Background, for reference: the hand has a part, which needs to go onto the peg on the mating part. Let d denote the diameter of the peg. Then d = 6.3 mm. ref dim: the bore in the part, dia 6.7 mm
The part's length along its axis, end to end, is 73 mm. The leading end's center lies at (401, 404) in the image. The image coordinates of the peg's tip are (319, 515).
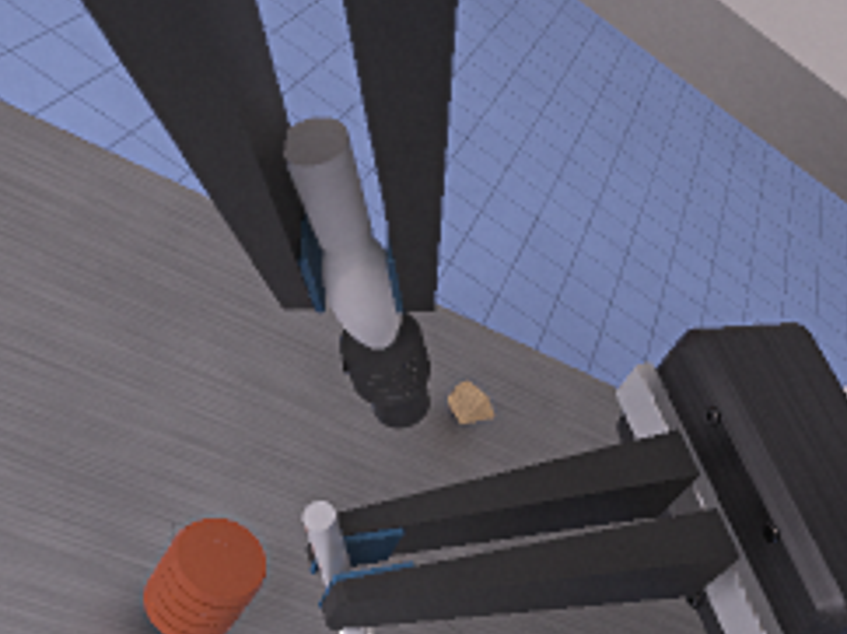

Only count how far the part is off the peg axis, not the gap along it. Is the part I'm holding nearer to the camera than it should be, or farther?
It's farther than it should be.

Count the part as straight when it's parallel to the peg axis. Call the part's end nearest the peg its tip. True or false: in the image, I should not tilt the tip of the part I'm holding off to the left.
False

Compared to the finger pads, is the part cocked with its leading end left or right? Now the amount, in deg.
6° right

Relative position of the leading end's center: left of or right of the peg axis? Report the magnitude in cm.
2.06 cm right

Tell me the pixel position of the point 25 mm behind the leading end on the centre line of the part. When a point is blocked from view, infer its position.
(378, 332)

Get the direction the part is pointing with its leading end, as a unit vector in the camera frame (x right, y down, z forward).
[0.08, 0.55, 0.83]

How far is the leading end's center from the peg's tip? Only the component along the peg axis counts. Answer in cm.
0.16 cm

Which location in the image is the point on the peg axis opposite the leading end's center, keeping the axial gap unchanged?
(317, 512)

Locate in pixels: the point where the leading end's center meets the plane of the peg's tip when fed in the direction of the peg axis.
(402, 408)
